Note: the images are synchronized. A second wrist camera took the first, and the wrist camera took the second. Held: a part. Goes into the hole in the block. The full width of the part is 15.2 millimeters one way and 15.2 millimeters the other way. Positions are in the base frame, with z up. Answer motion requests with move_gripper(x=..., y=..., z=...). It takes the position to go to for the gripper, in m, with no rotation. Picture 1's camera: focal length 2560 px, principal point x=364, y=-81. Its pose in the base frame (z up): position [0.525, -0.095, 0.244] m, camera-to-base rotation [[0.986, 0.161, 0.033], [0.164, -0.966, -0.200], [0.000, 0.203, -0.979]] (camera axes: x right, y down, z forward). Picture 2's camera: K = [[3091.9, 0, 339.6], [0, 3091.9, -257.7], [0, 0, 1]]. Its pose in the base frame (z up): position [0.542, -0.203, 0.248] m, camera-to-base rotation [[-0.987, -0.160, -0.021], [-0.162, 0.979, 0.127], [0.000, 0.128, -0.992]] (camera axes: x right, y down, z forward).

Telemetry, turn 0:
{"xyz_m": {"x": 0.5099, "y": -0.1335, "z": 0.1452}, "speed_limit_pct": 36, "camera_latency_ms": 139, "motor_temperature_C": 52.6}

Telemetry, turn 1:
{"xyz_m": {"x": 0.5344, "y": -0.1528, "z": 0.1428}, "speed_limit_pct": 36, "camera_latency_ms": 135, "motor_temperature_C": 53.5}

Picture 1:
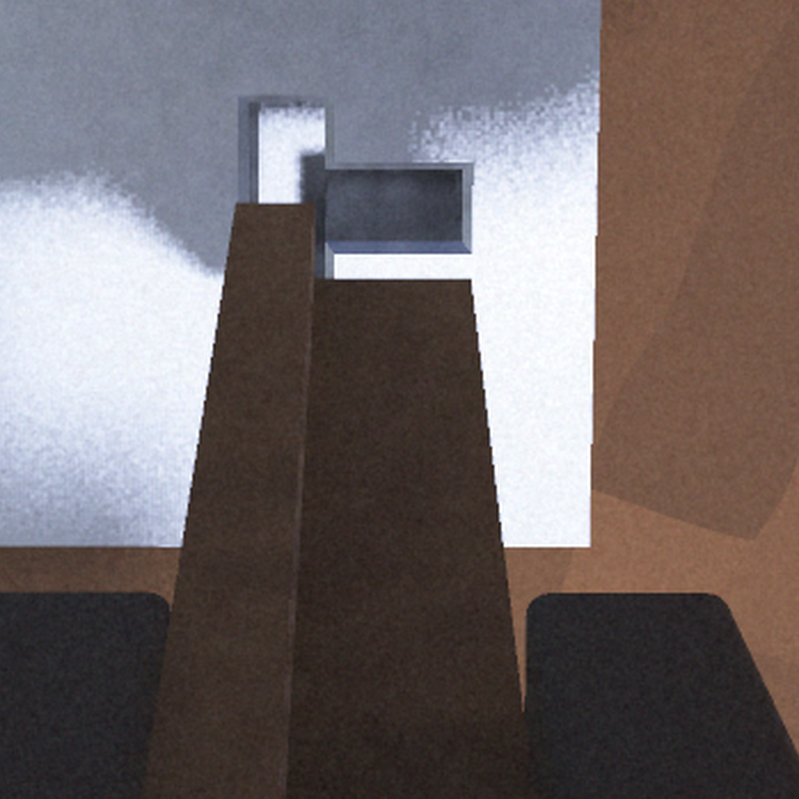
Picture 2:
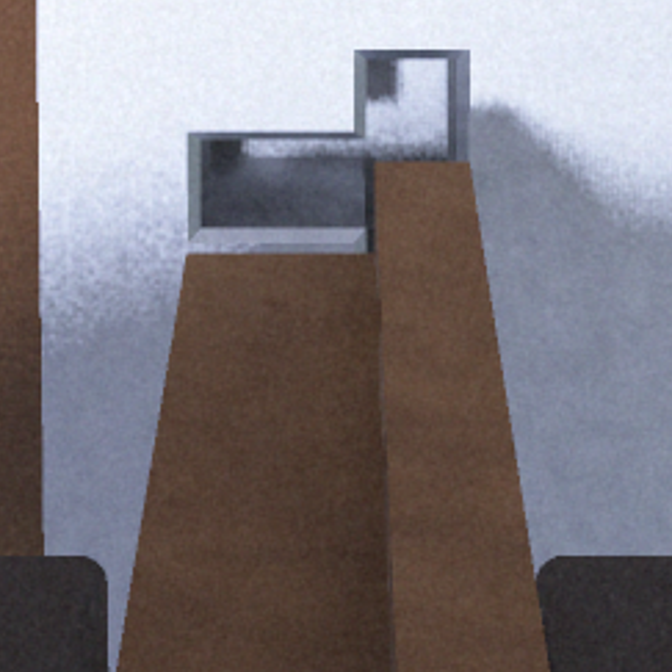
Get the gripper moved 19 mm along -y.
move_gripper(x=0.5344, y=-0.1718, z=0.1428)
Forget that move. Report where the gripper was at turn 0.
{"x": 0.5099, "y": -0.1335, "z": 0.1452}
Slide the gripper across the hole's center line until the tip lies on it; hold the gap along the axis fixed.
move_gripper(x=0.5345, y=-0.1528, z=0.1428)
